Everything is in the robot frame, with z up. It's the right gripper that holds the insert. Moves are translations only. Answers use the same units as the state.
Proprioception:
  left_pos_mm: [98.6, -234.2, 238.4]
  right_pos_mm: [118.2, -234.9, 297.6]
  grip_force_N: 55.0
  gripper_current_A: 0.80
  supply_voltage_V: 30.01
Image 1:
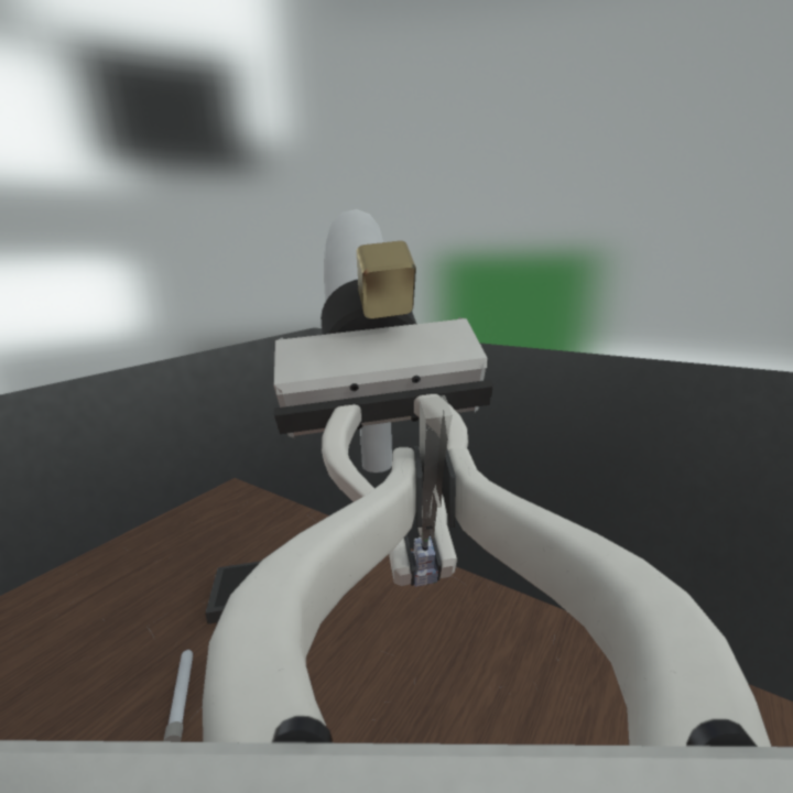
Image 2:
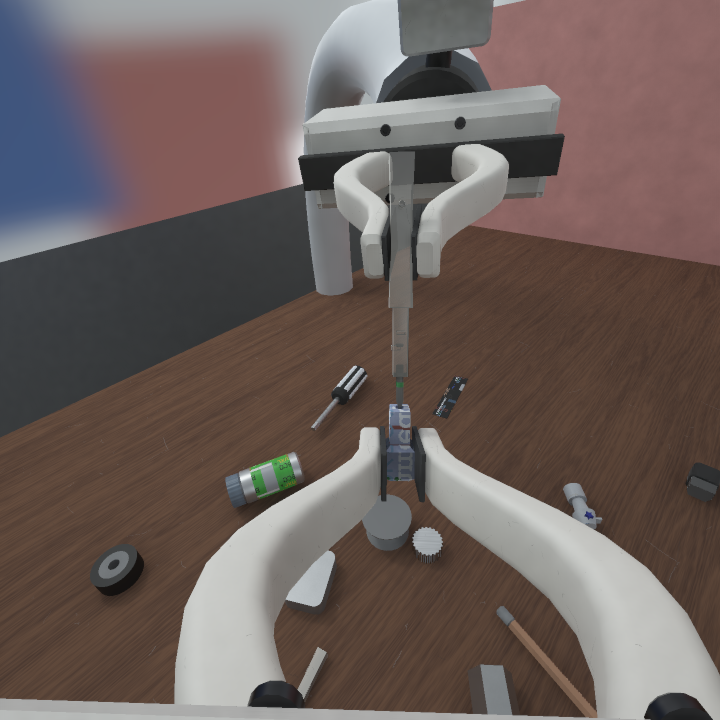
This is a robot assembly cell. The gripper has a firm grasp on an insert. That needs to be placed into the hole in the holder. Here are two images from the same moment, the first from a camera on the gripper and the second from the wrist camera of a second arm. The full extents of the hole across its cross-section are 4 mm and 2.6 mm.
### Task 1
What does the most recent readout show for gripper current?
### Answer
0.80 A
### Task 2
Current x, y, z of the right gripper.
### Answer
[118.2, -234.9, 297.6]
